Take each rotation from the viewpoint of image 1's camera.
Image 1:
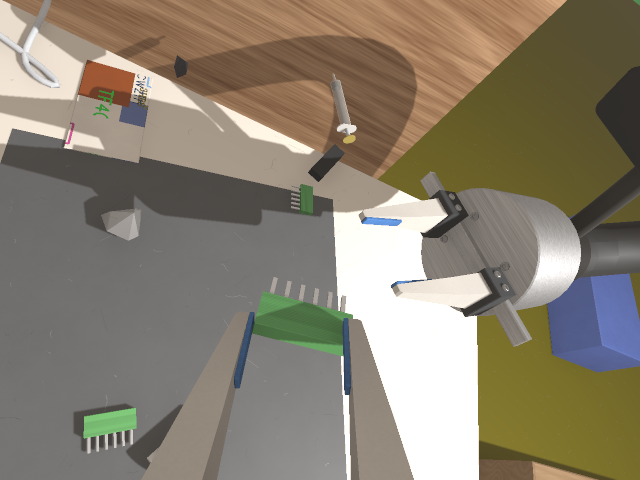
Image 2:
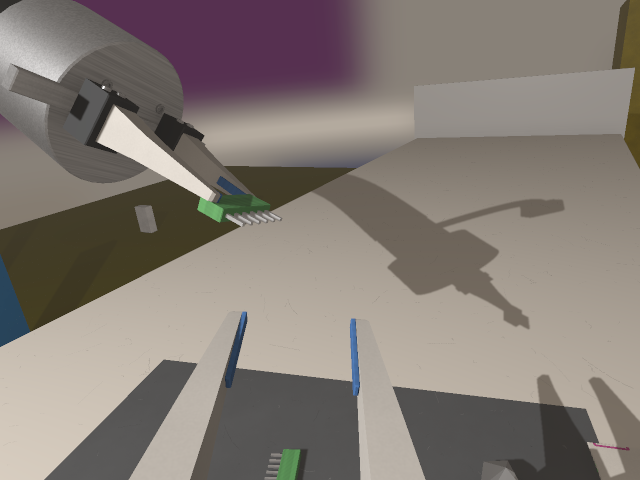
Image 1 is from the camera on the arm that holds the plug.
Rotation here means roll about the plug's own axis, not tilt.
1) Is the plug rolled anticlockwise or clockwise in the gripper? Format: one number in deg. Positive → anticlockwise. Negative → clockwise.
-12.1
